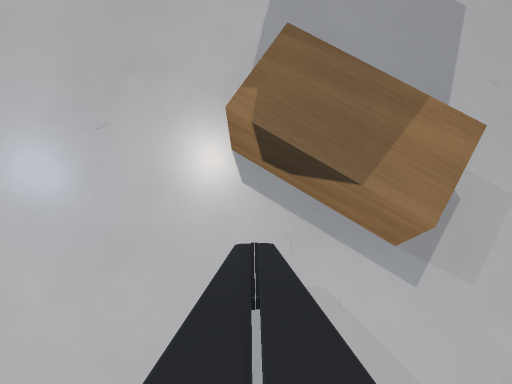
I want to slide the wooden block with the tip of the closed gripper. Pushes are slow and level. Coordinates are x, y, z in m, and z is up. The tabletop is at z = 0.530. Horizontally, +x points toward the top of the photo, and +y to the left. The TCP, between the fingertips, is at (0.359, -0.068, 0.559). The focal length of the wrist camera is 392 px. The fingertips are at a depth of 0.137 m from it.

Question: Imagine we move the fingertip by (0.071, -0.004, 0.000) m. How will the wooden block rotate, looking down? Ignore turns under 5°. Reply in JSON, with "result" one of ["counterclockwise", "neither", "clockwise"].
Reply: {"result": "clockwise"}

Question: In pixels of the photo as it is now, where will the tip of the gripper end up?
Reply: (263, 72)

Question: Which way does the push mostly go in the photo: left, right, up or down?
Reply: up

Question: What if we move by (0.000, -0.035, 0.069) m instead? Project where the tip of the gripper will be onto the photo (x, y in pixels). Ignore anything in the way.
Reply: (446, 187)
